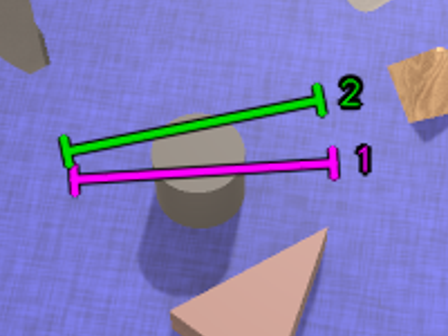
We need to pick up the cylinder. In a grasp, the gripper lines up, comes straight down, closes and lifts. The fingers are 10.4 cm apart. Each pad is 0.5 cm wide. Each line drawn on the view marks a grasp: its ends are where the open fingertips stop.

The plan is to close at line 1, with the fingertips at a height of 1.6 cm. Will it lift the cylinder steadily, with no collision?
Yes.
